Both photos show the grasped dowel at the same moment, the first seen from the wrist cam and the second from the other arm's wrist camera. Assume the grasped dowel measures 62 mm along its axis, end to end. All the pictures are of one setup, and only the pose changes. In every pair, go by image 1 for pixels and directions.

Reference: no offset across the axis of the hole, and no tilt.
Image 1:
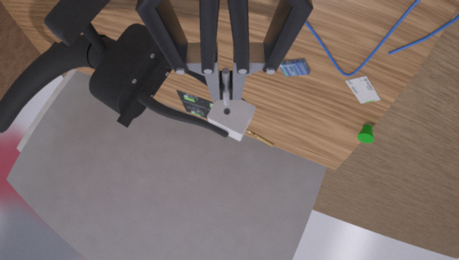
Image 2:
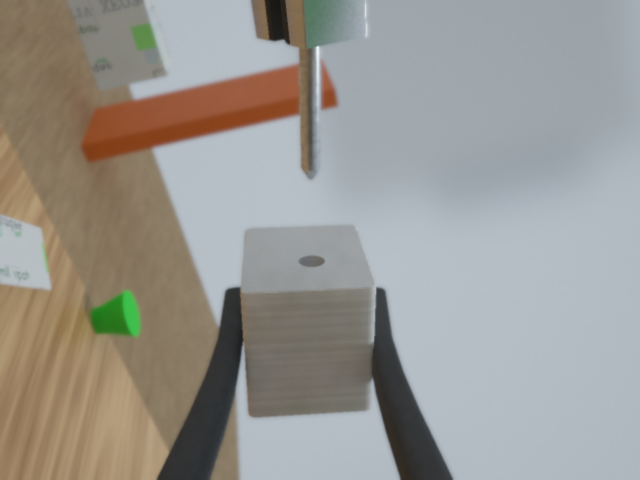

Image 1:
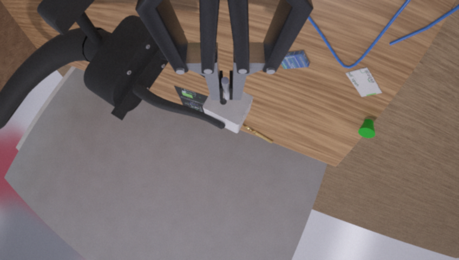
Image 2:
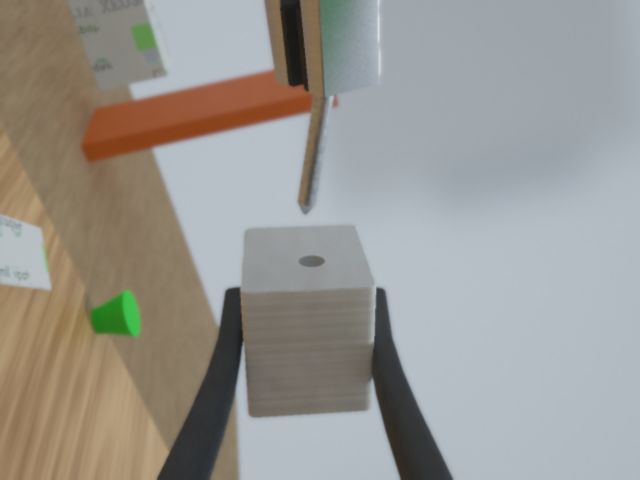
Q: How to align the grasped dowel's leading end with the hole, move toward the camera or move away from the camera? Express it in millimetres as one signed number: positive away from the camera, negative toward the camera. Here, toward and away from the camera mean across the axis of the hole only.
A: 1

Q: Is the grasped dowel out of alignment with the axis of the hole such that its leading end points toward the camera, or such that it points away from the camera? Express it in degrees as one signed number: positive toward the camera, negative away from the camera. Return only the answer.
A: -10
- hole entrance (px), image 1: (223, 101)
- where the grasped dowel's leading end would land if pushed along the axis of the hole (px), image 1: (227, 101)

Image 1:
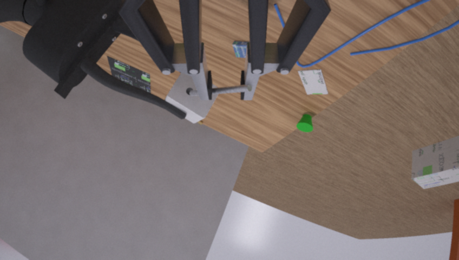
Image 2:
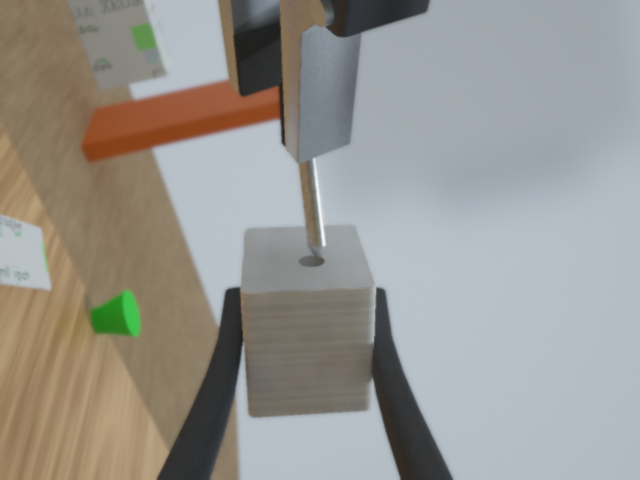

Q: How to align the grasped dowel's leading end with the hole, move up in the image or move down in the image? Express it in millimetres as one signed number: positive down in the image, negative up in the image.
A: -2

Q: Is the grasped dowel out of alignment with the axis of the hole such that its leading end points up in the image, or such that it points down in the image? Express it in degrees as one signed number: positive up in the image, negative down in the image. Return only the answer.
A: 7
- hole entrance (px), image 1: (189, 91)
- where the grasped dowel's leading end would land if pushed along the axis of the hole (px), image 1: (189, 93)

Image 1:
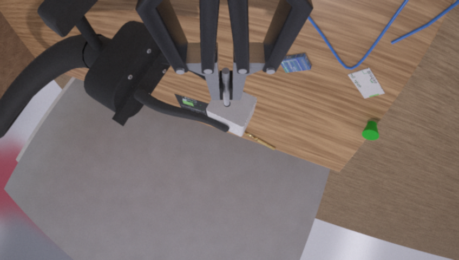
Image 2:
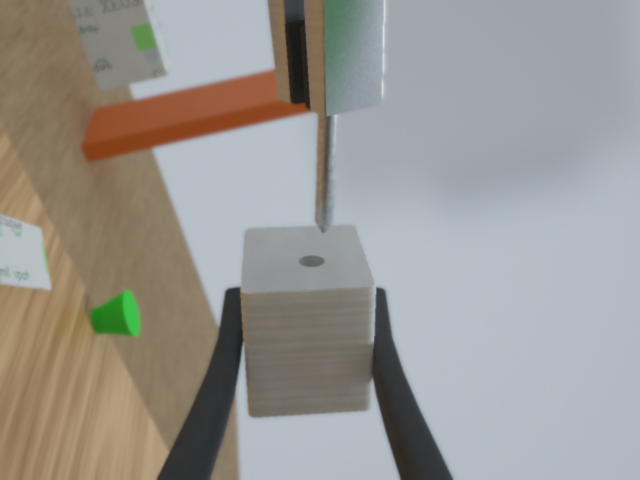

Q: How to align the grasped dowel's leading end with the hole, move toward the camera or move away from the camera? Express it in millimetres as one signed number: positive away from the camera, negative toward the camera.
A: 3

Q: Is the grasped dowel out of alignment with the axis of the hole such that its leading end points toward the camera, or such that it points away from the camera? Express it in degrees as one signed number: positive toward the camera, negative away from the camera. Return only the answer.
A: -2
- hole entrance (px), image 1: (227, 103)
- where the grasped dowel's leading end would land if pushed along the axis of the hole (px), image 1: (226, 107)

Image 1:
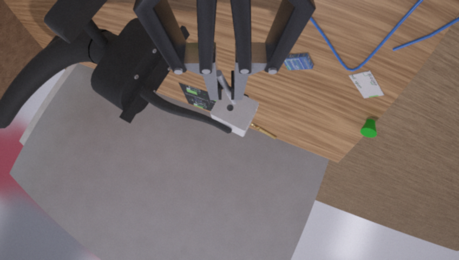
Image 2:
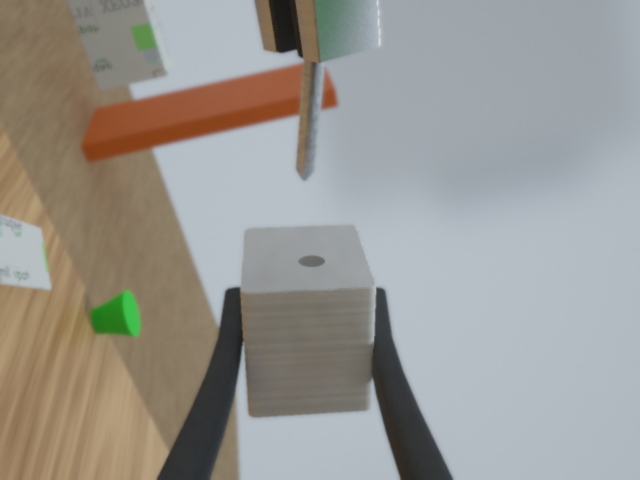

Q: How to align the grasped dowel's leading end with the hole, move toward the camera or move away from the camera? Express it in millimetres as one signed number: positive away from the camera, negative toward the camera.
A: 1

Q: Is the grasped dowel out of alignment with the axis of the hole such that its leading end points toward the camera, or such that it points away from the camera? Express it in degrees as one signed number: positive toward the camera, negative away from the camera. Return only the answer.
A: 0
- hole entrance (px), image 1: (230, 107)
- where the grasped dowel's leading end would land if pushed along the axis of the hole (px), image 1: (234, 108)
